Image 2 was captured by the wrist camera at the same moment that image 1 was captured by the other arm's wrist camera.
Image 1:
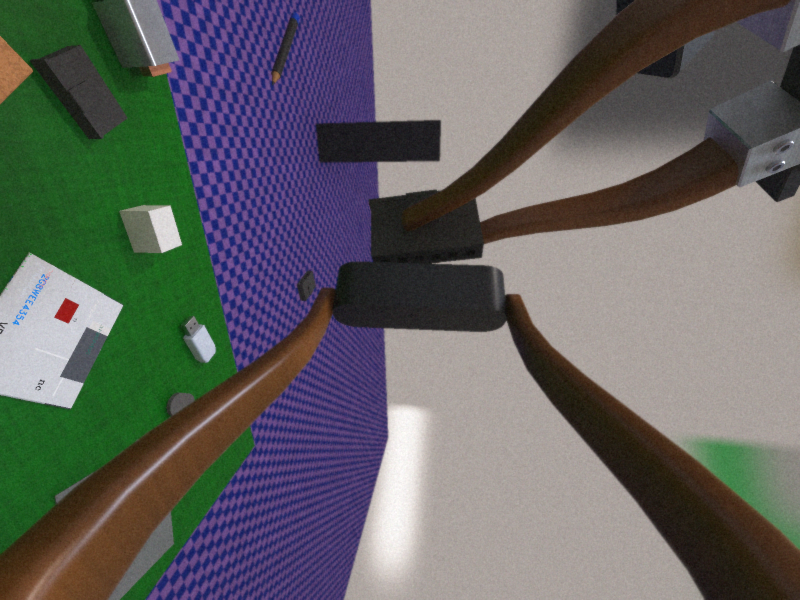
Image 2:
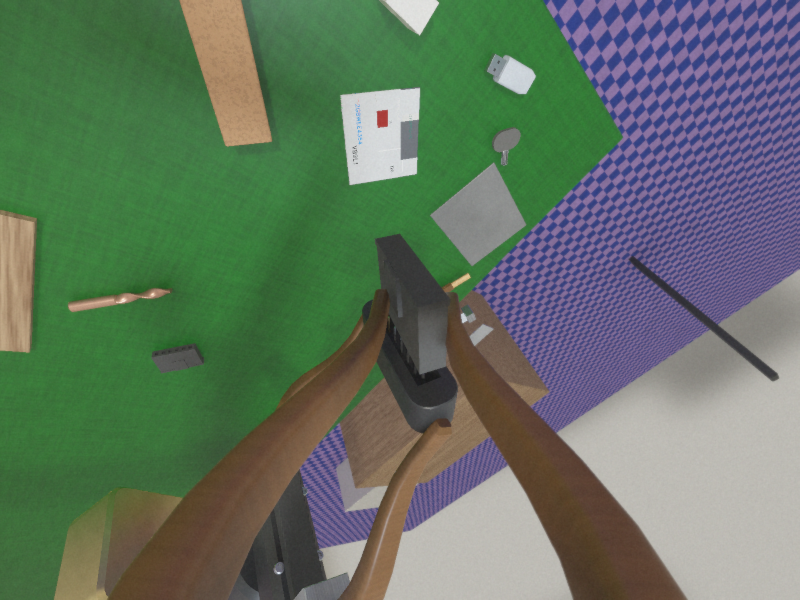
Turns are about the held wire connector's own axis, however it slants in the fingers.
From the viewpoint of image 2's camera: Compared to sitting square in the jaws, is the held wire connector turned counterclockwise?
yes
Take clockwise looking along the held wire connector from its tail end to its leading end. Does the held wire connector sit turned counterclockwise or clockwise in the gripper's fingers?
counterclockwise
